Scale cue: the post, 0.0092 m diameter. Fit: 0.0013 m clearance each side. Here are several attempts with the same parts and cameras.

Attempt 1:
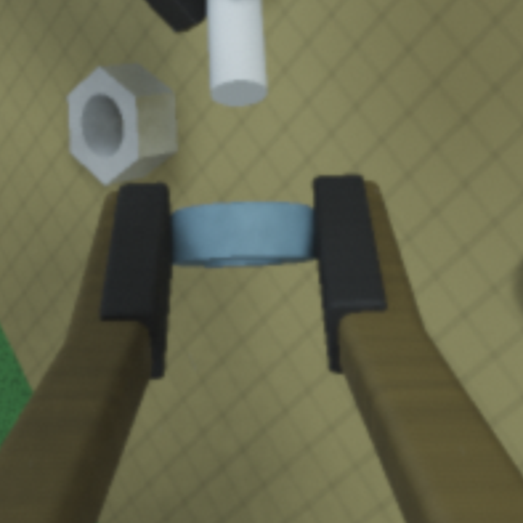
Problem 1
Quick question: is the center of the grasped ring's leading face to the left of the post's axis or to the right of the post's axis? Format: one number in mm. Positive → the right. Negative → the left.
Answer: -0.5

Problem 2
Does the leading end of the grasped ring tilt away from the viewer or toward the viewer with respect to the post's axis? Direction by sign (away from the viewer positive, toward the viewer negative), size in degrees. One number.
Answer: -14

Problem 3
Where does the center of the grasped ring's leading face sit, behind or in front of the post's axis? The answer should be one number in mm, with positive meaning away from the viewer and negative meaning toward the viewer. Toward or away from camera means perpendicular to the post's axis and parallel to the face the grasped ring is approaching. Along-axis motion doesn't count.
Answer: -4.7

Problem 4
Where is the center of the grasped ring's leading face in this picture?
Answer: (242, 210)

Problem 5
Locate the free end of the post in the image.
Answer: (239, 93)

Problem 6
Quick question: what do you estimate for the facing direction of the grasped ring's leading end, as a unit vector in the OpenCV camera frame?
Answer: [-0.03, -0.95, 0.31]

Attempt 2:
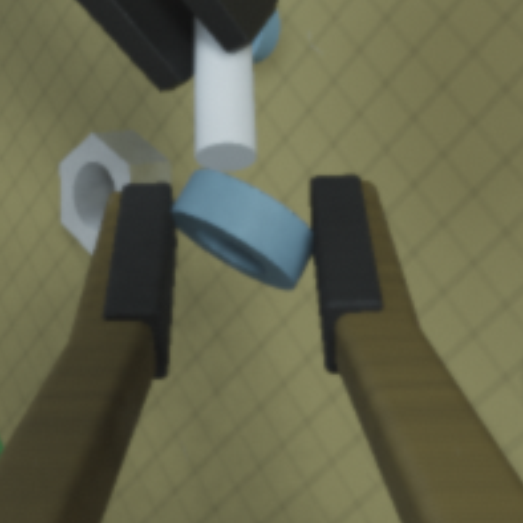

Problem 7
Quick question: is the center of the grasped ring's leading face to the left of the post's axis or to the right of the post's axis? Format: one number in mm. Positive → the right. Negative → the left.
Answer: 4.1

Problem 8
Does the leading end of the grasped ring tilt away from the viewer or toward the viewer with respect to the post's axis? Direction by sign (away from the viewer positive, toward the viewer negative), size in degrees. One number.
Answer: -9

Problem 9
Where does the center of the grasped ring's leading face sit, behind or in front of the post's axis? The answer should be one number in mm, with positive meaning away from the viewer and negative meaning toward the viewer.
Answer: 2.0

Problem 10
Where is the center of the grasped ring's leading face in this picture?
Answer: (255, 208)

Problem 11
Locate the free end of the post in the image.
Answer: (226, 157)

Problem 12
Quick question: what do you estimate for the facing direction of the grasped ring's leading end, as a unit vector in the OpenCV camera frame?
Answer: [0.50, -0.78, 0.37]

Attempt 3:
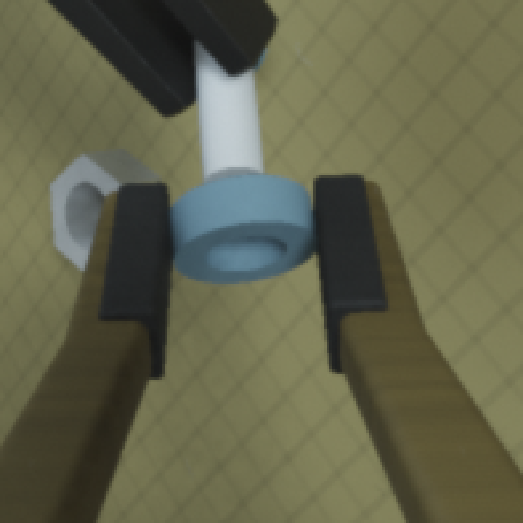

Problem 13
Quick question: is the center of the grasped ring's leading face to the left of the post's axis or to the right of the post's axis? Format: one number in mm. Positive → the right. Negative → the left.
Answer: 0.4

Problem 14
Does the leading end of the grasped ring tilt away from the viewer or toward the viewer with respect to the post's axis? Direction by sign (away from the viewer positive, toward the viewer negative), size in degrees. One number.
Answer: 0

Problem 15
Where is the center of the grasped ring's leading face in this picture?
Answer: (239, 207)

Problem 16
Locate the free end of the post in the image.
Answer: (234, 181)

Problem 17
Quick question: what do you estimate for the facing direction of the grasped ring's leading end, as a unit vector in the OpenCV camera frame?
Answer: [-0.12, -0.79, 0.60]

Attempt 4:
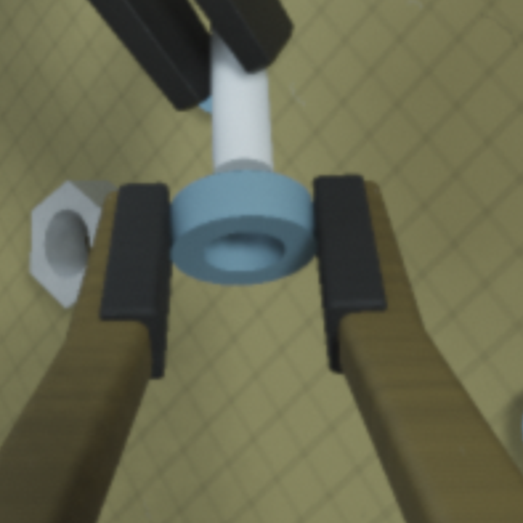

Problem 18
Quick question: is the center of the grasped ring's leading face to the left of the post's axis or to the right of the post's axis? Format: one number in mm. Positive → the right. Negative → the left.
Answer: -0.6

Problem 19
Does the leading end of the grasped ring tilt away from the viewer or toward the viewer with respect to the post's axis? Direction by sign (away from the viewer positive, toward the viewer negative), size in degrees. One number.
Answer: 0

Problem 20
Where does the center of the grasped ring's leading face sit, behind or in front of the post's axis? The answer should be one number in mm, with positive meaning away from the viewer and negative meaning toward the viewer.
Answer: -2.0

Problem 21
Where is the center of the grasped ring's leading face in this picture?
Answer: (241, 206)

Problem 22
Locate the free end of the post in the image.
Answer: (243, 174)

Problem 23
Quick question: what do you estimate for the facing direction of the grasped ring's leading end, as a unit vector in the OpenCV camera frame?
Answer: [-0.04, -0.75, 0.66]

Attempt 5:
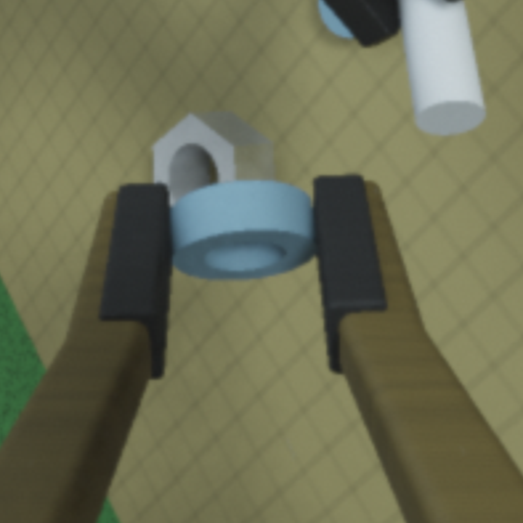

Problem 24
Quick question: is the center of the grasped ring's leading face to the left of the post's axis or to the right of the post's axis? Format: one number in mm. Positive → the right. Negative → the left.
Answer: -30.5

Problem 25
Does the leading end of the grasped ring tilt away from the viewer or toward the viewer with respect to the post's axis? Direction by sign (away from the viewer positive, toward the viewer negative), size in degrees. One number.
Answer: -4

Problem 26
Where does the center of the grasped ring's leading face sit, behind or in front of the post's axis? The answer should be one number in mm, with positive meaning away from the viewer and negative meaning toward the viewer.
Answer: 16.4

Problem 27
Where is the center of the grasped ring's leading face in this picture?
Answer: (240, 208)

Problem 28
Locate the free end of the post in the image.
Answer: (450, 118)

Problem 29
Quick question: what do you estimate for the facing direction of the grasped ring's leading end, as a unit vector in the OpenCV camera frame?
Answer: [-0.07, -0.84, 0.55]

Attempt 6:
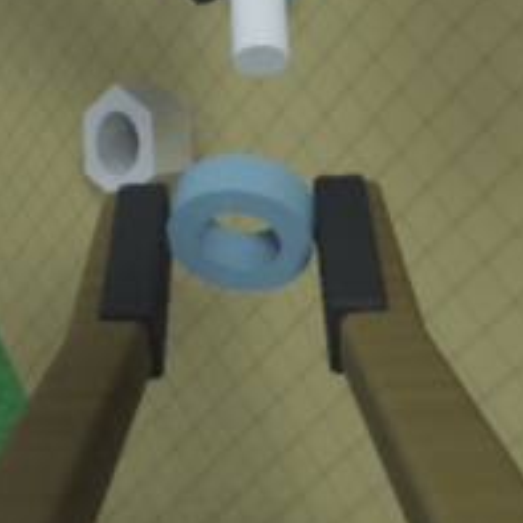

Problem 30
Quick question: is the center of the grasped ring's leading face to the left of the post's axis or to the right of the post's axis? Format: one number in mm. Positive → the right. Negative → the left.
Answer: -3.4

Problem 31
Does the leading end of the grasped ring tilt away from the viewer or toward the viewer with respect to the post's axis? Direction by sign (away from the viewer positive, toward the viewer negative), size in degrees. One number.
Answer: 18

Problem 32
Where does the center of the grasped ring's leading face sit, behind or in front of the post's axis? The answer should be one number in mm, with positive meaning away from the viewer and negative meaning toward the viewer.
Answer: 0.2

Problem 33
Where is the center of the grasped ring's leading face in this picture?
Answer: (245, 204)

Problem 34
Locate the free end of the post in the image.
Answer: (260, 60)

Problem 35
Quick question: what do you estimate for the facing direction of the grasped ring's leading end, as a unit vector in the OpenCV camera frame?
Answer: [0.15, -0.58, 0.80]

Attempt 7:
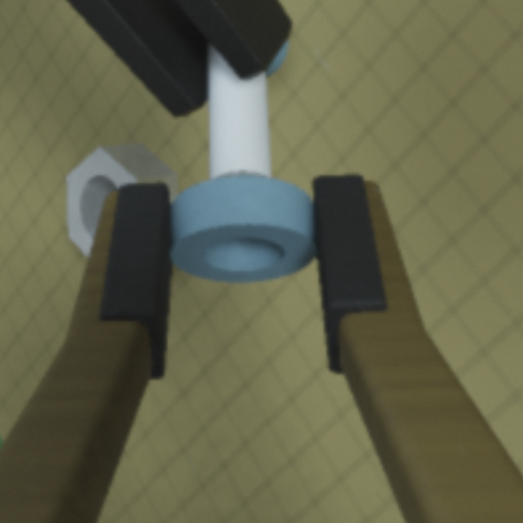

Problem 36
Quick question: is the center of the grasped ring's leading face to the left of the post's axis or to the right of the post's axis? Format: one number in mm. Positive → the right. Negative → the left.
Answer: 0.0

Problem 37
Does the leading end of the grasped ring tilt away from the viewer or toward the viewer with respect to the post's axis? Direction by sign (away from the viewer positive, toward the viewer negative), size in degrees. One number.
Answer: 0

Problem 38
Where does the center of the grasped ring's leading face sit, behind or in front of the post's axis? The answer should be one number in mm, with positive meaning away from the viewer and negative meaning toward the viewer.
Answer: 0.0

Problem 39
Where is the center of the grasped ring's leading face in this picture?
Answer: (241, 207)

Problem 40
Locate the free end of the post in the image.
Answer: (241, 184)

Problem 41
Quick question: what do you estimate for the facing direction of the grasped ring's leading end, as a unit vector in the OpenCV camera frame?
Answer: [-0.01, -0.80, 0.60]
